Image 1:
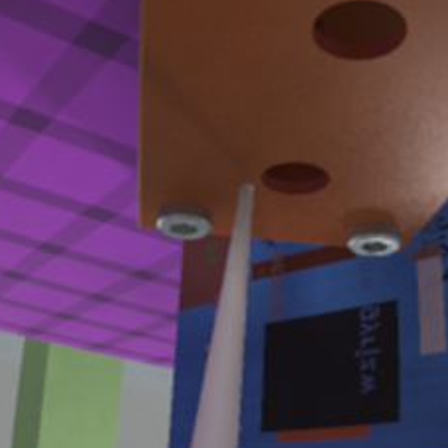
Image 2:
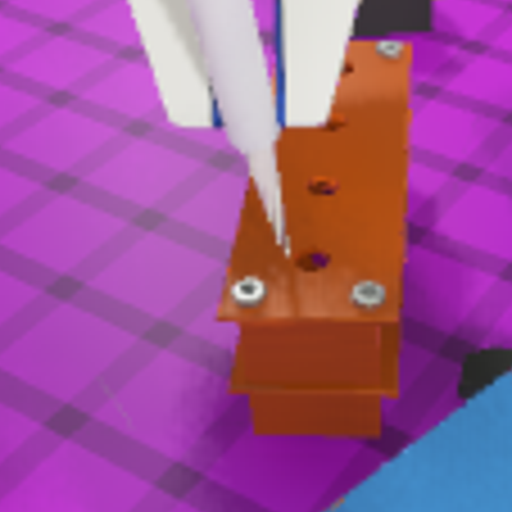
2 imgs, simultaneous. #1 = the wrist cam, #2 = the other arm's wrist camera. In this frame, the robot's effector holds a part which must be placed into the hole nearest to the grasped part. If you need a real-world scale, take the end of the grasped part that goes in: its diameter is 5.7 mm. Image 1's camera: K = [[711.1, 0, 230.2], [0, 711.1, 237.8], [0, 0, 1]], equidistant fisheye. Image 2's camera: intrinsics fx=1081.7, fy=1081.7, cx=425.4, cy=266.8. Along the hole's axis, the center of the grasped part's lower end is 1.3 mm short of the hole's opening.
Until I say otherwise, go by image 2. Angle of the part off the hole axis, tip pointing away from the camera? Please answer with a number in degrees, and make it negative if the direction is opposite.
+15
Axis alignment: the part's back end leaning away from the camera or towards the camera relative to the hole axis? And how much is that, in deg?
15° towards
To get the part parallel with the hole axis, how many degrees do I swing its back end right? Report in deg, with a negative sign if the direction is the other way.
+5
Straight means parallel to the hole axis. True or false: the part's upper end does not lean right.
true
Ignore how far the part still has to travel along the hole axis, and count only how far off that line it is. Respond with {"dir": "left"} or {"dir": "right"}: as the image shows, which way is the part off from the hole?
{"dir": "left"}
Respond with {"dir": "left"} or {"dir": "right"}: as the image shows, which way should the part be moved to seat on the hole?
{"dir": "right"}
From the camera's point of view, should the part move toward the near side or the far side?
Toward the near side.
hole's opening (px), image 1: (295, 179)
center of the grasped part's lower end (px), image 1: (247, 185)
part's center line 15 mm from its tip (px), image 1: (228, 336)
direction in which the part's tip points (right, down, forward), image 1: [0.13, -0.98, 0.13]
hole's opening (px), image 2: (311, 259)
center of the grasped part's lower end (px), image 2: (286, 253)
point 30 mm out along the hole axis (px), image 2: (302, 130)
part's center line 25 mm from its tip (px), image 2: (265, 173)
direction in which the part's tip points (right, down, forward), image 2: [0.04, 0.54, 0.84]
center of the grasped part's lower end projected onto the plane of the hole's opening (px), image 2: (286, 258)
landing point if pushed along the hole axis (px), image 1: (248, 173)
